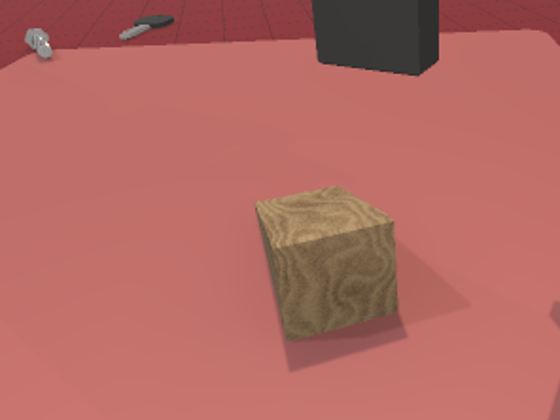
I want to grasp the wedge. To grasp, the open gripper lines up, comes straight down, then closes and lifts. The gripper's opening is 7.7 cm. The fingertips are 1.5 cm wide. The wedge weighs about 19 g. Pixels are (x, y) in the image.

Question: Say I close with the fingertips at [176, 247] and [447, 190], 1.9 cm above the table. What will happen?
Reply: It's held firmly, and lifts cleanly.
